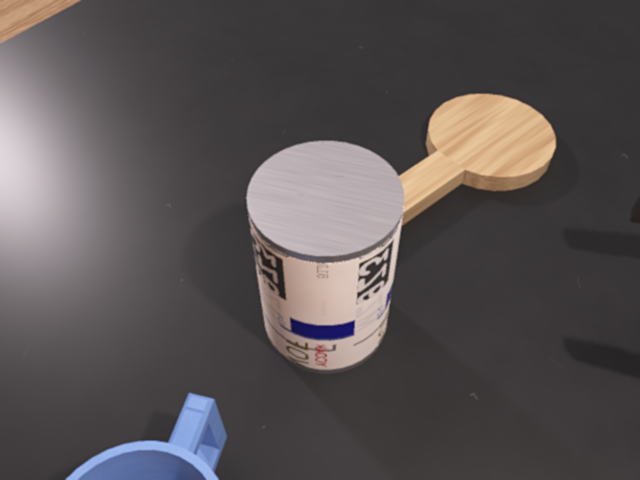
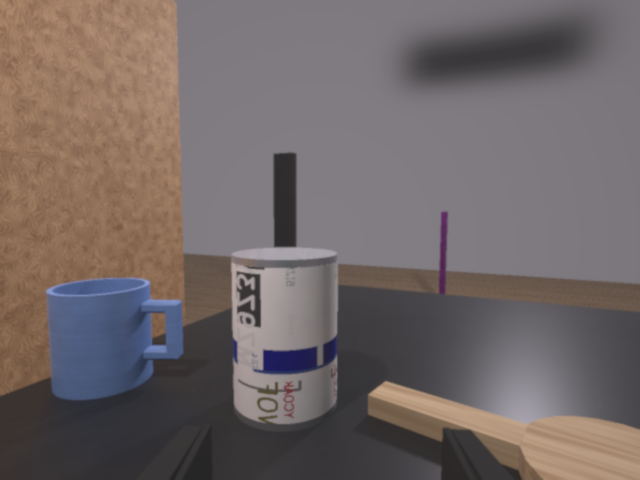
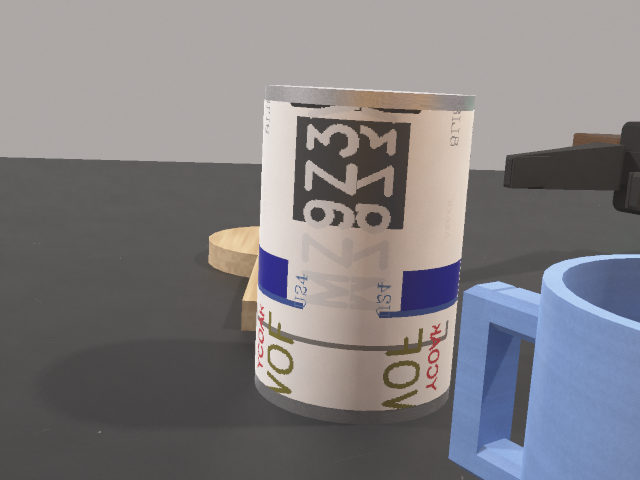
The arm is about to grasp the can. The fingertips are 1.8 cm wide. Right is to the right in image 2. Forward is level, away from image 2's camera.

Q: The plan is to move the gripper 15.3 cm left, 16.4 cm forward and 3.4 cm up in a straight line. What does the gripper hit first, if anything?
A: Nothing
